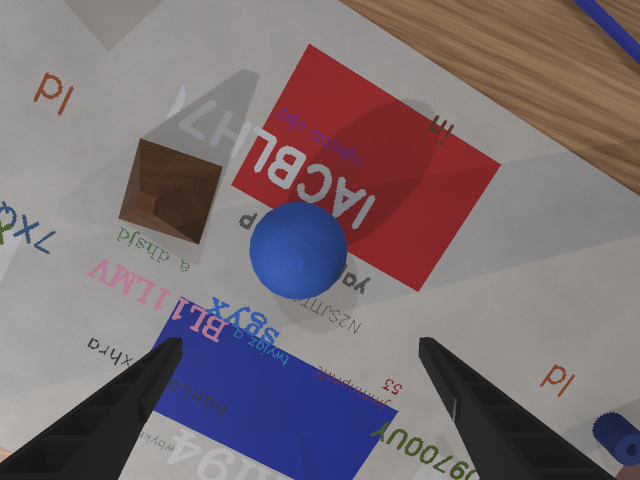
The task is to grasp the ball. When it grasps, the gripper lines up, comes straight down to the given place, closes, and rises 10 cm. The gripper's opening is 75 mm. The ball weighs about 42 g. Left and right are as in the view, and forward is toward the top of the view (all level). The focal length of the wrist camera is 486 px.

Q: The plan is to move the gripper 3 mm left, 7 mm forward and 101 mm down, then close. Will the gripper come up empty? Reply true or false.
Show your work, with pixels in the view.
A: Open fingertips: [222, 251] and [367, 252]
Their height above the table: 29 mm
Way in: clear.
The fingers overlap it by 22 mm from their tips.
Width at the pads: 49 mm
Once gripped, the pads press on it about 10° from head-on.
Weight: about 42 g
Center of mass: [298, 250], 2 mm horizontally from the middle of where it's gripped
The pads can hold that.
Answer: false

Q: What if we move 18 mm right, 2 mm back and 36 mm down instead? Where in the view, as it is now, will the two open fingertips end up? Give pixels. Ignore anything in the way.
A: [251, 312] and [442, 312]

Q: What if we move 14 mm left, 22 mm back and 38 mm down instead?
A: [173, 359] and [359, 359]

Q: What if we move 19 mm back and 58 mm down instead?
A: [217, 332] and [386, 332]
